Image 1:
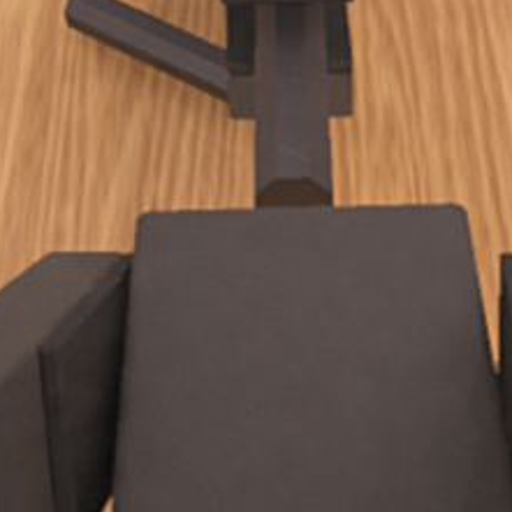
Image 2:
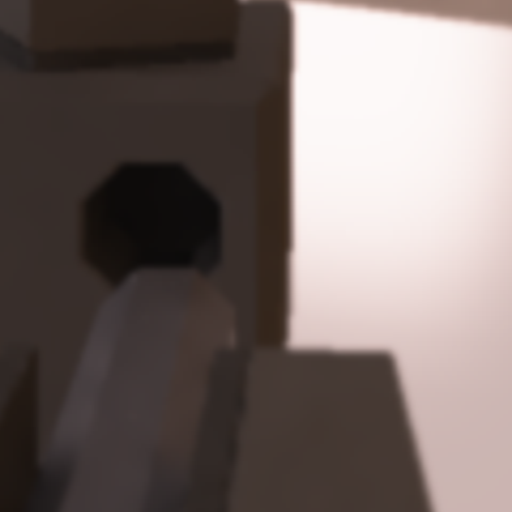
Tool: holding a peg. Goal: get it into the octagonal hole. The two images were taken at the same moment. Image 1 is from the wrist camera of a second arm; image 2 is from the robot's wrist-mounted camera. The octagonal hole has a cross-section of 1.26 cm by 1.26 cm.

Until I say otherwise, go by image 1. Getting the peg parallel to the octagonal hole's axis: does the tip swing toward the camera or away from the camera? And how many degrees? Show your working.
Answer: Tip at (294, 208)
50 mm back along its center line: (290, 5)
If it were straight, that would be at (285, 3)
The difference has a component of 2.2 px away from the camera
At about 5.23 px/mm, that's 2.2 / 5.23 = 0.4 mm
Its back end leans asin(0.4 / 50) = 0° that way
Answer: 0°
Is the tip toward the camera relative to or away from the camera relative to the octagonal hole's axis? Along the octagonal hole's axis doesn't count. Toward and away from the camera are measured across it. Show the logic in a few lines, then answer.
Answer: Image 1: tip at (294, 208), octagonal hole at (266, 302)
Image 2: tip at (167, 333), octagonal hole at (152, 232)
Let g be the gap along the axis, d the offset away from image 1's camera, and s the offset to the right in image 1
s ≈ 4.0 mm
In image 1 it looks 13.0 mm out along the axis: 0.73 g - 0.69 d + 0.01 s = 13.0
In image 2 it looks 4.1 mm across the axis (right is positive): 0.93 d + 0.37 s = 4.1
Solving: g = 20.4 mm, d = 2.8 mm
Answer: Away
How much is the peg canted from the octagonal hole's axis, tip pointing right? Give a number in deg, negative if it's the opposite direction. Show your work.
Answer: Tip at (294, 208)
50 mm back along its center line: (290, 5)
If it were straight, that would be at (285, 3)
The difference has a component of 4.4 px right
At about 6.06 px/mm, that's 4.4 / 6.06 = 0.7 mm
Its back end leans asin(0.7 / 50) = 1° that way, so its tip points left
Answer: -1
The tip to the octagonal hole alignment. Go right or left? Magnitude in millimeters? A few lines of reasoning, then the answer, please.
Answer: Tip at (294, 208), octagonal hole at (266, 302)
Gap along the axis ≈ 20.5 mm
Pushed straight in, it lands at (298, 317)
Its miss has a component of 32.2 px right
Scale that way ≈ 7.99 px/mm
Offset = 32.2 / 7.99 = 4.0 mm
Answer: Left, 4.0 mm
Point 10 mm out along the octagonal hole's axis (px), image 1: (265, 246)
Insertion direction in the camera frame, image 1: [0.10, 0.73, -0.67]
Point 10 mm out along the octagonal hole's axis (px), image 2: (142, 256)
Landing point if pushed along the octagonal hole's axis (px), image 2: (184, 276)
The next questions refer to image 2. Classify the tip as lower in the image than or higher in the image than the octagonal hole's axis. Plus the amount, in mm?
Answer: Lower, 4.0 mm
